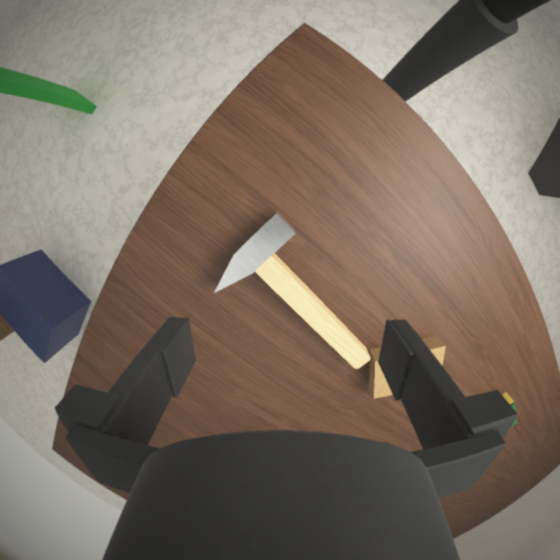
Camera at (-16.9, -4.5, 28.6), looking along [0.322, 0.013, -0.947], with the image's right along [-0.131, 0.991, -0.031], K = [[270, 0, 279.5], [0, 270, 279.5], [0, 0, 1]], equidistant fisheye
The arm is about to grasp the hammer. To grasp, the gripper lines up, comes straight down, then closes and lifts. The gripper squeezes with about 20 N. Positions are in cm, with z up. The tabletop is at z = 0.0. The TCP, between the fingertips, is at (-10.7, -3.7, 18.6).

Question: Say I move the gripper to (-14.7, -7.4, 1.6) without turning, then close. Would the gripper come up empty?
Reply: Yes

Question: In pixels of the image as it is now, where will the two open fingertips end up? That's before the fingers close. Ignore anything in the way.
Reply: (215, 210) and (299, 209)

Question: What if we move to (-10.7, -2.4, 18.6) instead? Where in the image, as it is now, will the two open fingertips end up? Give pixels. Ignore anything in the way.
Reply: (219, 344) and (405, 343)

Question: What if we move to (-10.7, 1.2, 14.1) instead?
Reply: (297, 311) and (426, 309)

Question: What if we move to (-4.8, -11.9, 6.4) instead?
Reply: (155, 311) and (236, 314)

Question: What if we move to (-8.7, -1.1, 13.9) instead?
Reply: (255, 332) and (386, 331)
